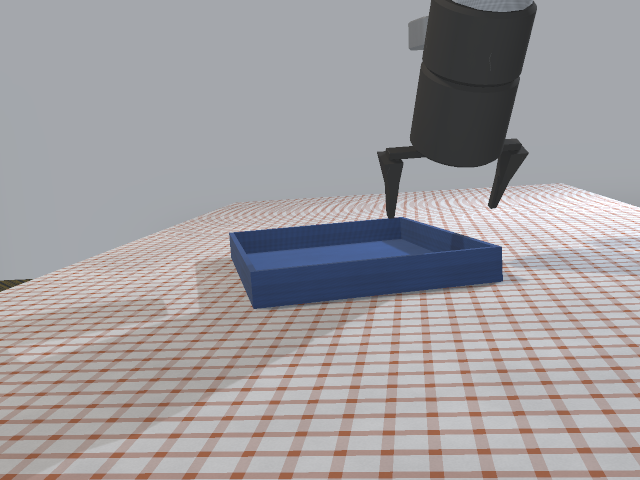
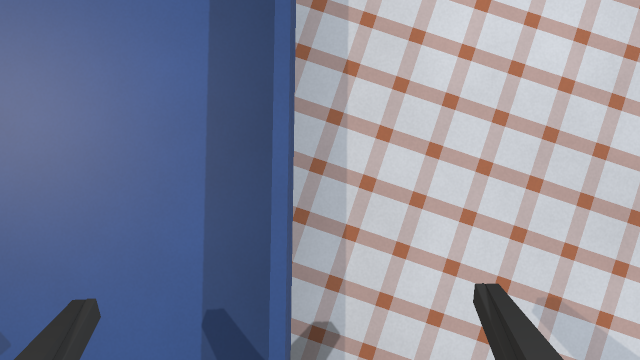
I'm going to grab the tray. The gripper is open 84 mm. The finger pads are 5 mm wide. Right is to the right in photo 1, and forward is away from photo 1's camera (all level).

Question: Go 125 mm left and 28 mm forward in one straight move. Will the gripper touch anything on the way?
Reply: No
